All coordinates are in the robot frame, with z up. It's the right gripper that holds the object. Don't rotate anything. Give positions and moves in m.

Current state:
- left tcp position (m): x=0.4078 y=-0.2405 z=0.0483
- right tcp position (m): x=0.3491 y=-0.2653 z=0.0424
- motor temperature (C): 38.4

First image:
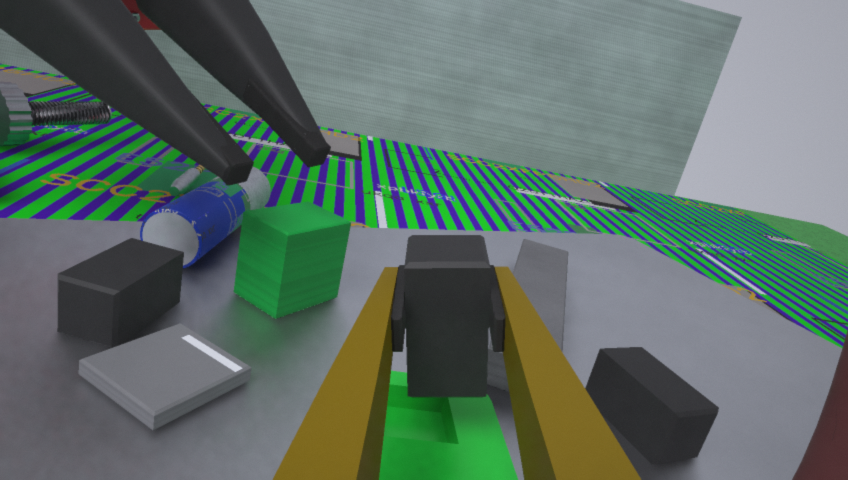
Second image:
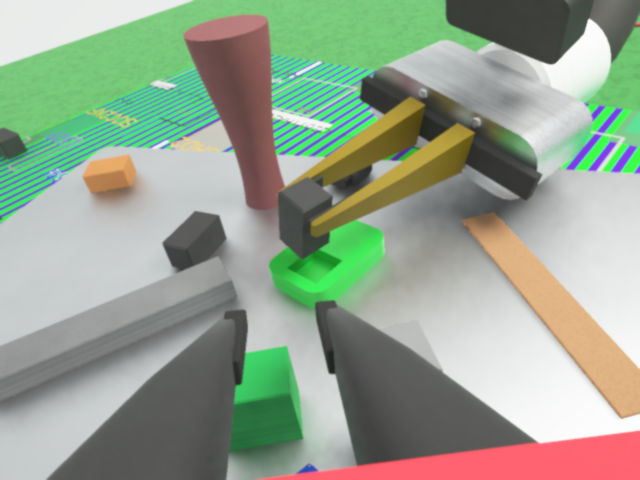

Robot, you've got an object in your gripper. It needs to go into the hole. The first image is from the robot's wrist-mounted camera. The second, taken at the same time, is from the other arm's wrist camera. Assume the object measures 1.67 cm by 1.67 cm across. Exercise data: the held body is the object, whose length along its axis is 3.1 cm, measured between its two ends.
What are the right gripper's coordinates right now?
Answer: x=0.3491 y=-0.2653 z=0.0424

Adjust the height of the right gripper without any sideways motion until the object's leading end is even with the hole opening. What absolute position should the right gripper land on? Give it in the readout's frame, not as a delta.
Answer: x=0.3491 y=-0.2653 z=0.0317

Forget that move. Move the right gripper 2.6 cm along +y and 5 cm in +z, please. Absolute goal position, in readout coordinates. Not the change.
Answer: x=0.3491 y=-0.2393 z=0.0924

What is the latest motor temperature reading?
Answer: 38.4 C
